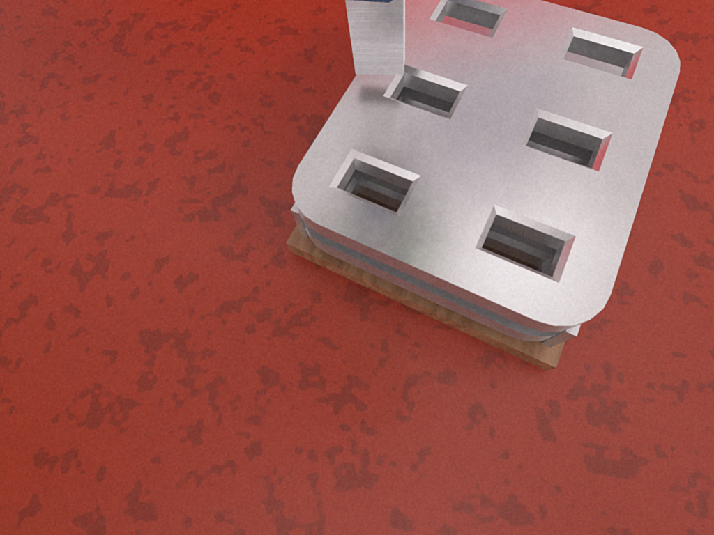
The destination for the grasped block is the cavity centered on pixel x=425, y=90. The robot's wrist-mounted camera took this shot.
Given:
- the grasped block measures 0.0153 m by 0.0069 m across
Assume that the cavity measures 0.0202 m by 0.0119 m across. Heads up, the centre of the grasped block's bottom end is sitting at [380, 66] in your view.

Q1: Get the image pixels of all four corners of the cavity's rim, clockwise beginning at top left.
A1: [404, 68], [461, 87], [447, 113], [390, 93]

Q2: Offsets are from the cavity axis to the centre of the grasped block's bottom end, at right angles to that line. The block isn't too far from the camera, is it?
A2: Yes, it is.

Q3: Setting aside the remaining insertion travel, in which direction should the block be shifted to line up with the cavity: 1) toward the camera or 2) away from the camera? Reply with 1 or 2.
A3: 1

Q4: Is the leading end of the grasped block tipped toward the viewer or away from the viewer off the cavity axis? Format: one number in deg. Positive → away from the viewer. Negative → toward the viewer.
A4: 0

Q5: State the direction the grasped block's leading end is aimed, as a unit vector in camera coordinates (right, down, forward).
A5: [0.11, 0.36, 0.93]

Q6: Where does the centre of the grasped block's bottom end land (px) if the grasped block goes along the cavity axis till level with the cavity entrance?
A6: [380, 81]

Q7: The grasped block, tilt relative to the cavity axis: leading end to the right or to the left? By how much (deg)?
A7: right, 3 degrees

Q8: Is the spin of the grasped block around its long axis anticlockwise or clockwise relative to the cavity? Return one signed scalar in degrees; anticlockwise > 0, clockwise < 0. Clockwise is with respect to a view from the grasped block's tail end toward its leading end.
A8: 20

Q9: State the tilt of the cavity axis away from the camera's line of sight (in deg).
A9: 44 degrees

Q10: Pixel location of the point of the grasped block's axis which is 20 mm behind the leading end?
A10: [376, 8]

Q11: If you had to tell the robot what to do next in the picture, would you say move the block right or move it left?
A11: I'd say move it right.

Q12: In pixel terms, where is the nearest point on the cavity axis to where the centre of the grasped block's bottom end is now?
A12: [427, 75]

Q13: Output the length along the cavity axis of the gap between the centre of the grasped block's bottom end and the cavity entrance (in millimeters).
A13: 6.5 mm
